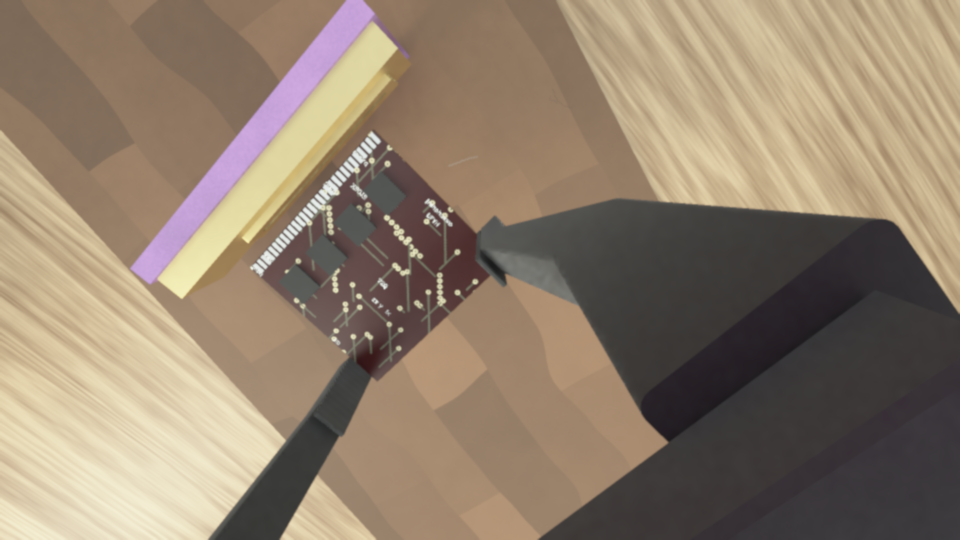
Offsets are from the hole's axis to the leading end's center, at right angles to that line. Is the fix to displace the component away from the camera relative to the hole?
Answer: Yes
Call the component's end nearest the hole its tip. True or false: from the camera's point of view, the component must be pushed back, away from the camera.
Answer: True
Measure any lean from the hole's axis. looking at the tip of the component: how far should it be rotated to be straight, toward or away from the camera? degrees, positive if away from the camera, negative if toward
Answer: -3°
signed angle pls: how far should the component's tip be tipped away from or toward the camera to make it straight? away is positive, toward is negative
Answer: -3°
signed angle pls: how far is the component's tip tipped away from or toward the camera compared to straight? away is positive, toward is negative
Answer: +3°
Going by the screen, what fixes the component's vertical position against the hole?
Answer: Bring it higher
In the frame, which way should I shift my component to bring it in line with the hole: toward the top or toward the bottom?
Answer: top
